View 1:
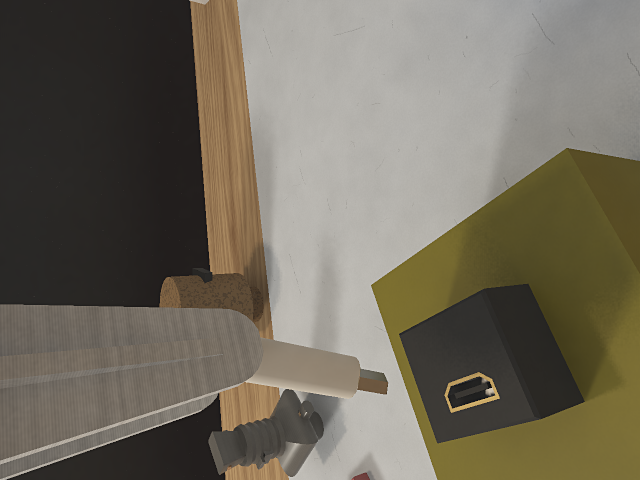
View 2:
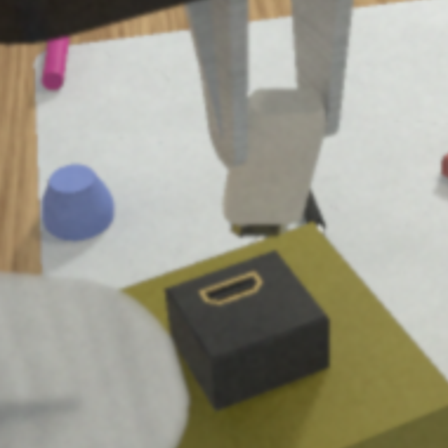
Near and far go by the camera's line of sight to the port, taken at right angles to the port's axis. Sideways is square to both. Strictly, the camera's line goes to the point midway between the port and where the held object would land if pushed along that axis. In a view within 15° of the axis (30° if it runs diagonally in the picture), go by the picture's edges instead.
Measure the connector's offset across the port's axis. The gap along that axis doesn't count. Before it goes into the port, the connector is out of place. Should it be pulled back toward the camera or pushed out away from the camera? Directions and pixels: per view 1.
Pulled back
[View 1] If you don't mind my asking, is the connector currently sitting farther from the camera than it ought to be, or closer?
farther
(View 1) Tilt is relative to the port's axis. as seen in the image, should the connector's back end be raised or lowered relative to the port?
it should be lowered.
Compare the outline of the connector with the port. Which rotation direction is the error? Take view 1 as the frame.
Clockwise
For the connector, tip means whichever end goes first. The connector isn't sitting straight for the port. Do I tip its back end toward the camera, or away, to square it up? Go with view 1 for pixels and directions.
Toward
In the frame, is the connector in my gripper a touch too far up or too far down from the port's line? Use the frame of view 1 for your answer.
up
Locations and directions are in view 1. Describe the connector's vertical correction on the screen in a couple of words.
Move it down
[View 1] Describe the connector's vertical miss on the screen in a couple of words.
Too far up
